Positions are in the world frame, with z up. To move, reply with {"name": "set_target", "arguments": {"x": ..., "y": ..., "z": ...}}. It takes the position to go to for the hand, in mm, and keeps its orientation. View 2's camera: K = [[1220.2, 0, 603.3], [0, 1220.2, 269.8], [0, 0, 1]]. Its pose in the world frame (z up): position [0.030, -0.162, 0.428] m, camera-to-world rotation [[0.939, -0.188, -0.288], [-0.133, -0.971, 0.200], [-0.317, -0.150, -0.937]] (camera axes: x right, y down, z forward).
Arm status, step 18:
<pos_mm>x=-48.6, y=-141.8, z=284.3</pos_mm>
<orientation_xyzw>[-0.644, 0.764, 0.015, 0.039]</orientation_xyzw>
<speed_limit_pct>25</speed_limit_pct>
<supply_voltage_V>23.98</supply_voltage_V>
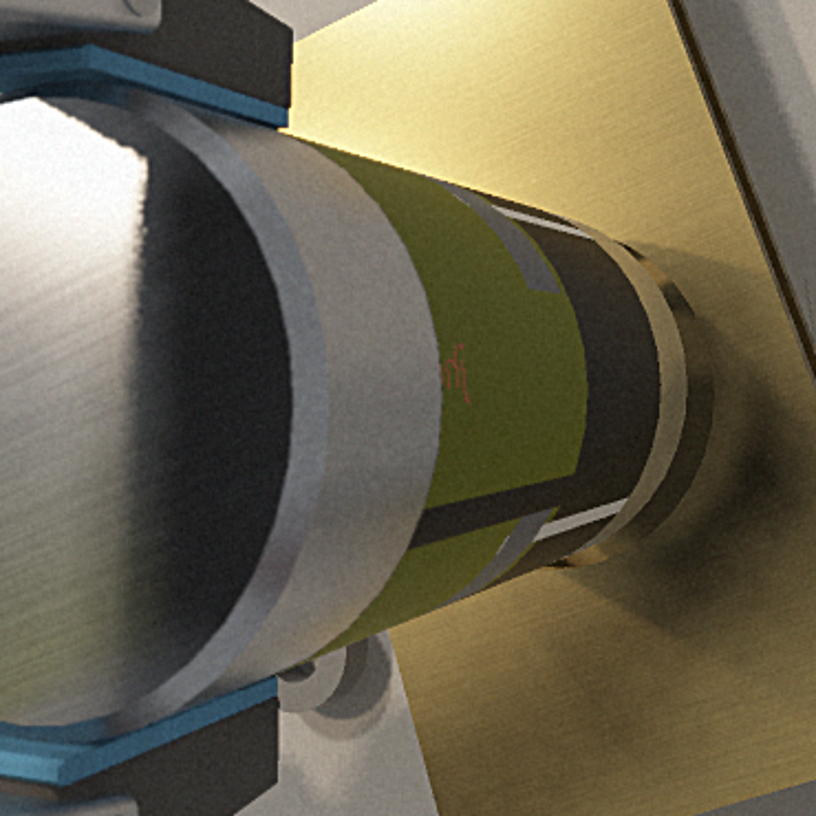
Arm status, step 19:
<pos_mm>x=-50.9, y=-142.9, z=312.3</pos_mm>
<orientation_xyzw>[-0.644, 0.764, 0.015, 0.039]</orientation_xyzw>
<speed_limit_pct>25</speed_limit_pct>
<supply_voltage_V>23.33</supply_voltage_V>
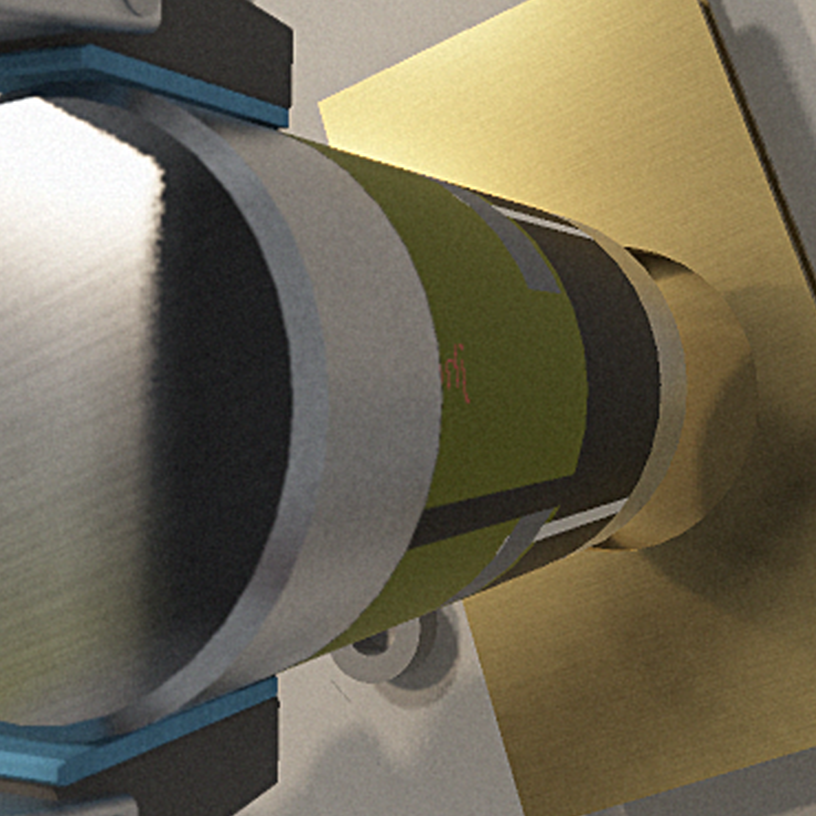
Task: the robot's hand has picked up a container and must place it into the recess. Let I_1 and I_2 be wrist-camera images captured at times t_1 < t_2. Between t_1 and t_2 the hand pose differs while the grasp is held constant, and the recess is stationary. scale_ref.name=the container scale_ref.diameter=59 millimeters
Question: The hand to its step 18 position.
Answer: {"name": "set_target", "arguments": {"x": -48.6, "y": -141.8, "z": 284.3}}
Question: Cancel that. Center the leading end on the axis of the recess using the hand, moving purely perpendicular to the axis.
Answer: {"name": "set_target", "arguments": {"x": -49.3, "y": -143.1, "z": 312.3}}
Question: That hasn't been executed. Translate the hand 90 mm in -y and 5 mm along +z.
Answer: {"name": "set_target", "arguments": {"x": -50.9, "y": -232.9, "z": 317.3}}
